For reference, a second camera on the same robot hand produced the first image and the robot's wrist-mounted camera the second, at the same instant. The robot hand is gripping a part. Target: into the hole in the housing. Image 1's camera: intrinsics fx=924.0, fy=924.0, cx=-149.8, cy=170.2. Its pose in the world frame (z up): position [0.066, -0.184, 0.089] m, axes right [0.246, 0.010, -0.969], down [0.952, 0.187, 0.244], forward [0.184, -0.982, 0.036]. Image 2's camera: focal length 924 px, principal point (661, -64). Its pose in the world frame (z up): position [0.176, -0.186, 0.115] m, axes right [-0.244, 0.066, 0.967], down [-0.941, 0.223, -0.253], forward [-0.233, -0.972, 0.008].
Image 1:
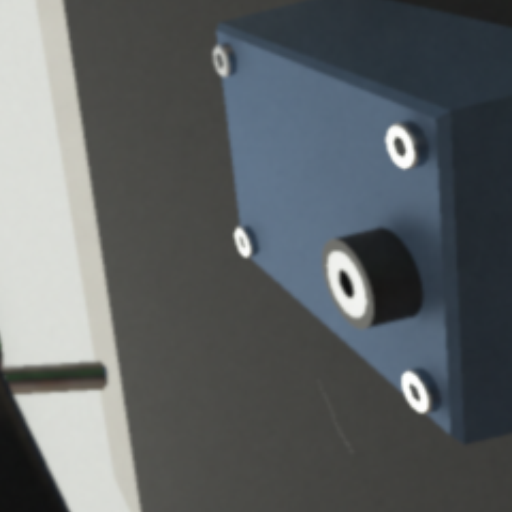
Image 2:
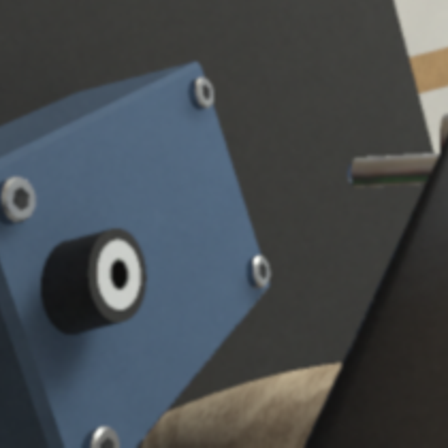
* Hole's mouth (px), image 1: (346, 283)
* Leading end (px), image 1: (105, 375)
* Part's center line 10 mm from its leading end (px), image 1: (34, 379)
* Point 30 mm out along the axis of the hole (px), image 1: (132, 335)
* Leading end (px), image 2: (351, 173)
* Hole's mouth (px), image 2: (119, 274)
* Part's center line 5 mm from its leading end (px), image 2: (387, 170)
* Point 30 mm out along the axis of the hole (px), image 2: (329, 218)
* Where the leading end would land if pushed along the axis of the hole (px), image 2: (108, 236)
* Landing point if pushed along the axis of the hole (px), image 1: (347, 316)

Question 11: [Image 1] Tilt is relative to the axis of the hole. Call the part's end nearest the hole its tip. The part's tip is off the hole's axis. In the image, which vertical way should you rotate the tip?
Up

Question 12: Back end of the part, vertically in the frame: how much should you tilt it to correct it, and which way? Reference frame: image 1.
10°, down

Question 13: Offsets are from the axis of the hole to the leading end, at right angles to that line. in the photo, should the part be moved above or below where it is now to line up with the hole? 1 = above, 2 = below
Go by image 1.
1

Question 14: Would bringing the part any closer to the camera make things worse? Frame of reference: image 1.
No

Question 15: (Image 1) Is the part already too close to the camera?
No

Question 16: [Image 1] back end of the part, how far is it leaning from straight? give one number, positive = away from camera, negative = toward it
-6°

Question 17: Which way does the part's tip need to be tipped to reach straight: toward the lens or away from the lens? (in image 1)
Toward the lens, by 6°.

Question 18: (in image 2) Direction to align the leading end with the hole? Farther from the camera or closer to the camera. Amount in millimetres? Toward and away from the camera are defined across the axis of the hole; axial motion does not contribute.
1 mm farther

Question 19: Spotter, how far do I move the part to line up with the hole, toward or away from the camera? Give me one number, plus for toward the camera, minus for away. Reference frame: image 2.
-1 mm
